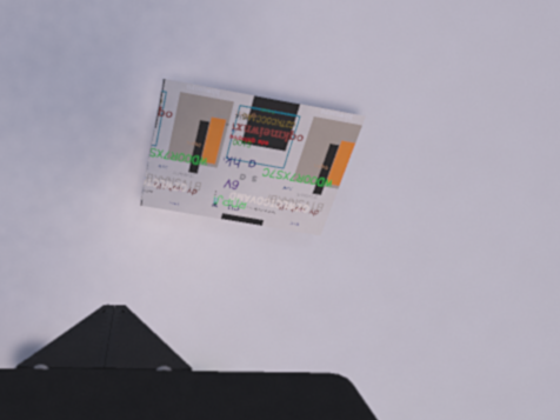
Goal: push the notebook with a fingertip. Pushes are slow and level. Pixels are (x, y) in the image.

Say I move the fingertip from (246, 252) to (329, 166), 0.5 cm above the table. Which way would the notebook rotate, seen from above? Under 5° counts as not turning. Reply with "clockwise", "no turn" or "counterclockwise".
counterclockwise
